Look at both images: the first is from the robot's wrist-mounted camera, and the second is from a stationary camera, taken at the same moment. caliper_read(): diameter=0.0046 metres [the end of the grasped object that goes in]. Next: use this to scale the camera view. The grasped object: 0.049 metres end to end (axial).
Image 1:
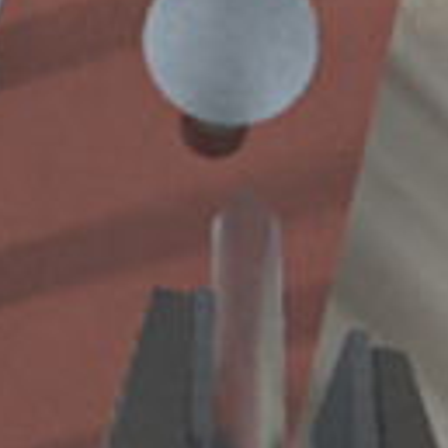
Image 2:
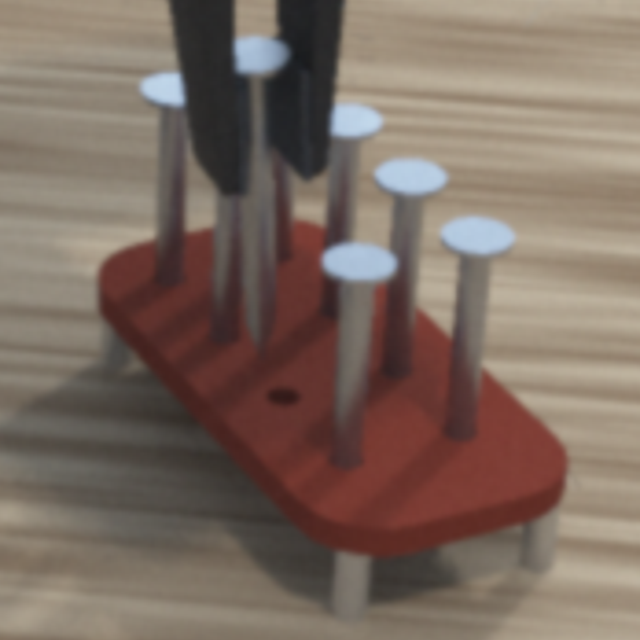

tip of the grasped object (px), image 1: [247, 188]
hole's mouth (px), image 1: [214, 127]
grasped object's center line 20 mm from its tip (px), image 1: [246, 322]
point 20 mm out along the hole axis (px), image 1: [189, 243]
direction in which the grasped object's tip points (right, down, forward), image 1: [0.00, -0.50, 0.86]
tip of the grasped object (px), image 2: [261, 358]
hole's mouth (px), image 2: [283, 396]
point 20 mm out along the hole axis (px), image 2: [290, 276]
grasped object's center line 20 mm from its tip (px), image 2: [258, 238]
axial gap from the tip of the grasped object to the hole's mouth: 6 mm
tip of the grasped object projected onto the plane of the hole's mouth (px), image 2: [259, 396]
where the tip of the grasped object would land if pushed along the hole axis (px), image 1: [253, 153]
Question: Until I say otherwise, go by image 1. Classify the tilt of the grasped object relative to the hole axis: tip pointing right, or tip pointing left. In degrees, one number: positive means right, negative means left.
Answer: -4.1
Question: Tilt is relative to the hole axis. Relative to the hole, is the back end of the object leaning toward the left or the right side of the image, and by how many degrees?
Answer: Toward the right side, 4.1 degrees
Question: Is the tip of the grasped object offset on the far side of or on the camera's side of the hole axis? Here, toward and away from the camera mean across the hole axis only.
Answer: far side
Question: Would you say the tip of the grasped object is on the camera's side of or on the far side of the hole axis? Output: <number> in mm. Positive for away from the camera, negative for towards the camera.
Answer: 1
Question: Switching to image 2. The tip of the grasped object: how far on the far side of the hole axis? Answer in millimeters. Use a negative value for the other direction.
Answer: 0
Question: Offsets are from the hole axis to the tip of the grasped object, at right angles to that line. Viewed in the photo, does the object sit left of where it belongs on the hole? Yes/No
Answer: Yes
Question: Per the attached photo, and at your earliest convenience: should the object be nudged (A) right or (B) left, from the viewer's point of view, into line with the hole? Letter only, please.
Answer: A
